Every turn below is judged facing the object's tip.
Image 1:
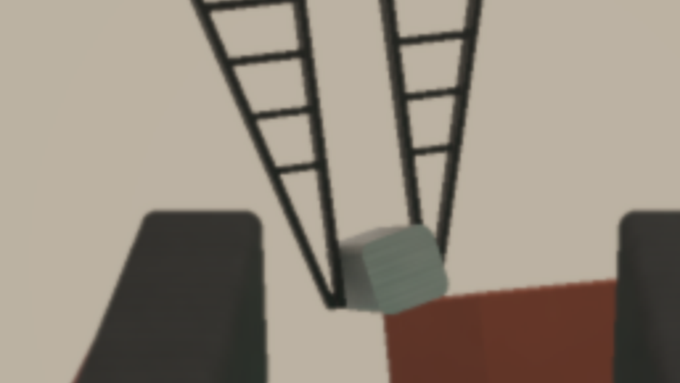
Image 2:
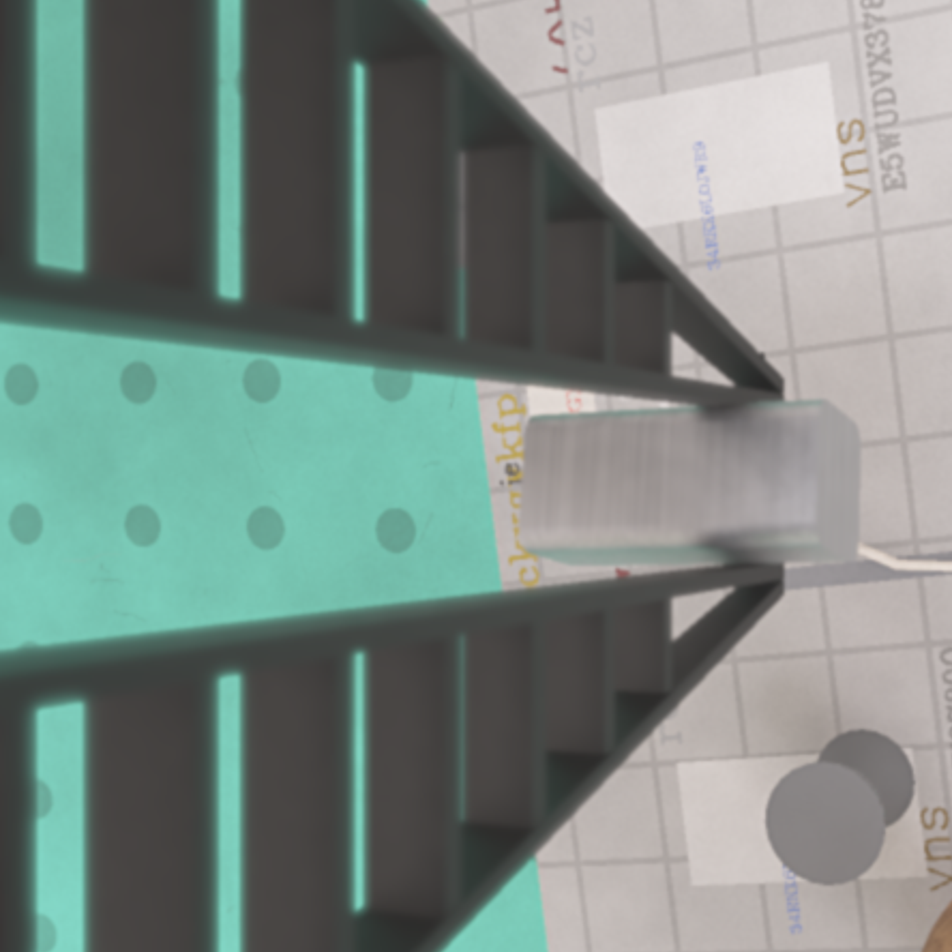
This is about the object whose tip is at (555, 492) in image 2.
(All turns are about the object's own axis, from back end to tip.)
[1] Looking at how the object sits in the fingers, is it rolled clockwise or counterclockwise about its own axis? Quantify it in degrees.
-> Counterclockwise, 11°
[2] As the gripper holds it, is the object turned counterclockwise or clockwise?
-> Counterclockwise
